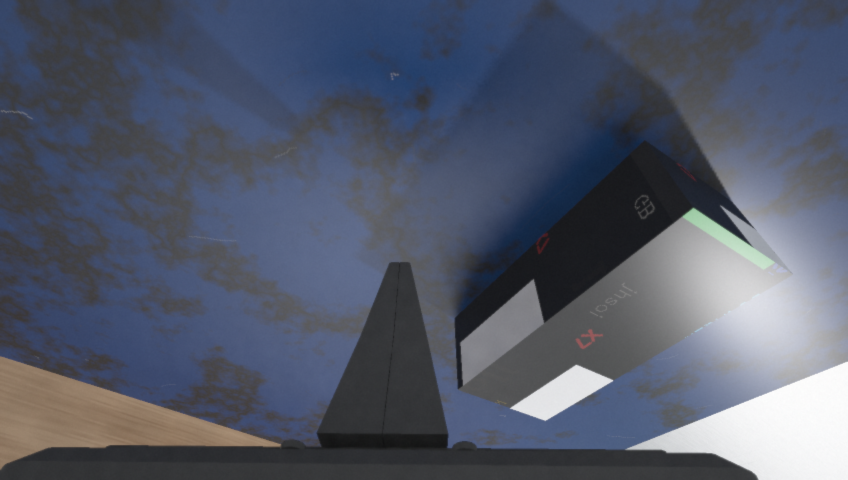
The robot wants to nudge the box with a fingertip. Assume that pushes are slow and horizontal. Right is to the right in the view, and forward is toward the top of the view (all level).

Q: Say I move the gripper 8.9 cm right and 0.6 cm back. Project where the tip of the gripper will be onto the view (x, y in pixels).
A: (658, 279)

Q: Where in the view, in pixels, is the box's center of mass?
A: (587, 301)

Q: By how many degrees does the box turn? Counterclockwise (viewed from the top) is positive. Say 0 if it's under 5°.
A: -27
